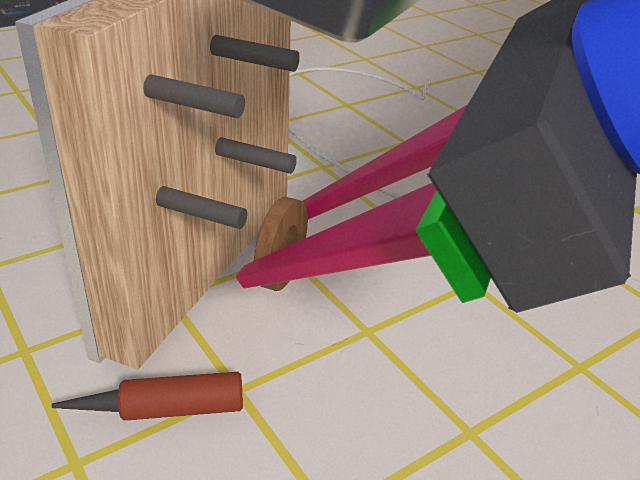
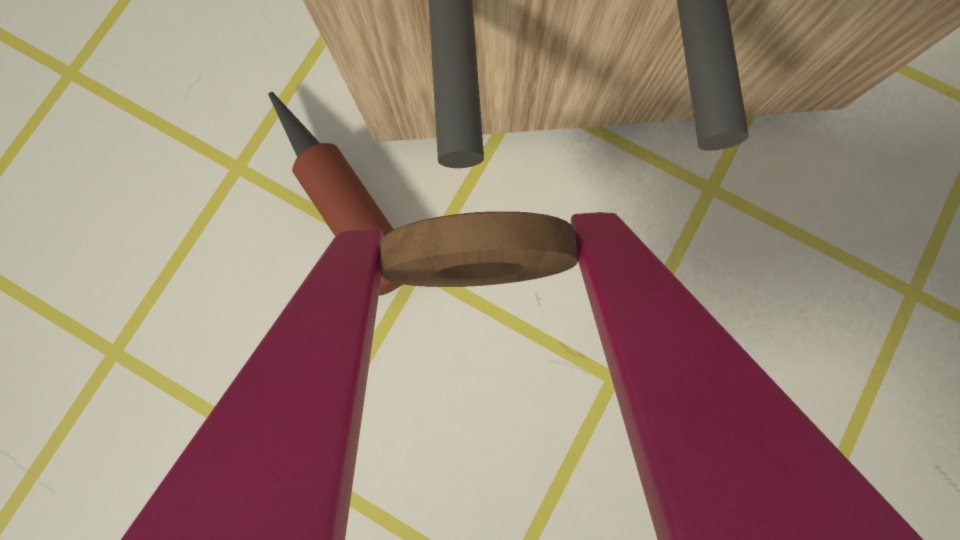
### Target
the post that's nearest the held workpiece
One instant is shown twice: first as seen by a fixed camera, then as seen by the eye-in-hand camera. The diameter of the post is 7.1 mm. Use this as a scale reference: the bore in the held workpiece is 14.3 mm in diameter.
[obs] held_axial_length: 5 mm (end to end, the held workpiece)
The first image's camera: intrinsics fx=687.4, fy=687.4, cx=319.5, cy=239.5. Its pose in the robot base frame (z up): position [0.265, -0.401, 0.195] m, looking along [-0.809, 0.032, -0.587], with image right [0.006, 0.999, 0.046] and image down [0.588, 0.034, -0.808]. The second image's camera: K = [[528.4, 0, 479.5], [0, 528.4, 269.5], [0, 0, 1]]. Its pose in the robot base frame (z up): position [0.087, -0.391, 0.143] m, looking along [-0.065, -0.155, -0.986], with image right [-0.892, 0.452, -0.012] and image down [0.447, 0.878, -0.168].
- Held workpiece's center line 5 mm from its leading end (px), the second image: (479, 269)
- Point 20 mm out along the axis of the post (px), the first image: (297, 234)
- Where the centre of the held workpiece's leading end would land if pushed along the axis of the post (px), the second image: (473, 174)
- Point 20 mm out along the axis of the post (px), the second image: (469, 289)
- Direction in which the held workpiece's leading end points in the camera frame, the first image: [-0.92, -0.25, 0.29]
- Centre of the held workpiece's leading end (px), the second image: (477, 239)
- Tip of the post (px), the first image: (242, 218)

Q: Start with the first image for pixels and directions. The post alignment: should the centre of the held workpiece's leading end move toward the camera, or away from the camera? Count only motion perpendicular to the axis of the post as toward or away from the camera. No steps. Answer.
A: Toward

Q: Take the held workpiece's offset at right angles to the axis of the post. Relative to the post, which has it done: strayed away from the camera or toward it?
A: away
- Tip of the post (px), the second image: (461, 159)
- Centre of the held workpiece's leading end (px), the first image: (274, 241)
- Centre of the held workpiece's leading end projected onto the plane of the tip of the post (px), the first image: (245, 233)

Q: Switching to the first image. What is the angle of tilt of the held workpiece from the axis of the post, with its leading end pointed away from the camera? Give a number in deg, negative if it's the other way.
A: 0
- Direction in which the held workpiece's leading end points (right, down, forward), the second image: [-0.07, -0.98, 0.18]

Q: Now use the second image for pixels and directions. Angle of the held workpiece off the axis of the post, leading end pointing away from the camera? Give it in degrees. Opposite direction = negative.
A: +1
